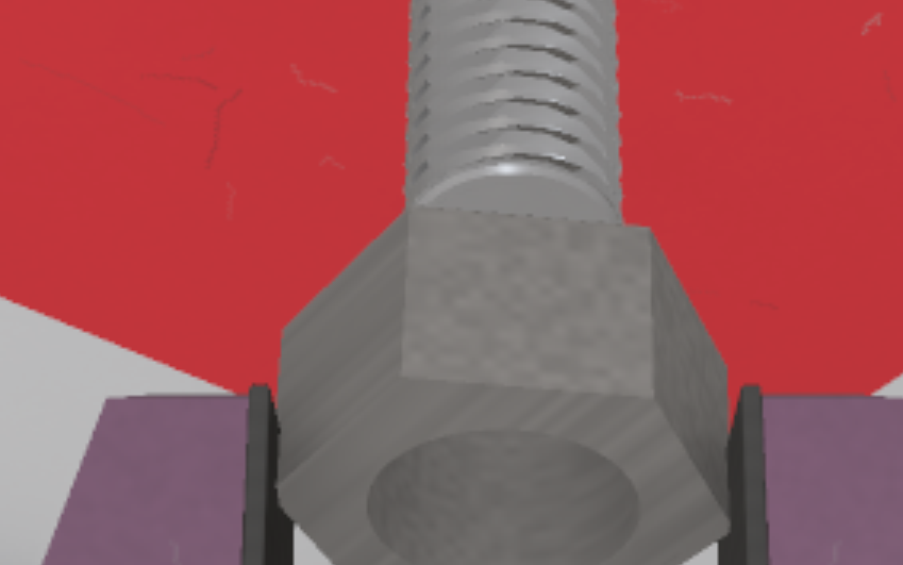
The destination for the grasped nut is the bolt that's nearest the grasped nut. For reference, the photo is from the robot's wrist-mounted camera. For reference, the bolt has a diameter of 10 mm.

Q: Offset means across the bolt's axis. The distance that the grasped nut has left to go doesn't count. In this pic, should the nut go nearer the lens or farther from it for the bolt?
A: Farther

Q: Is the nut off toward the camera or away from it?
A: toward

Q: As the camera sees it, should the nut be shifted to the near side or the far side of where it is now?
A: the far side
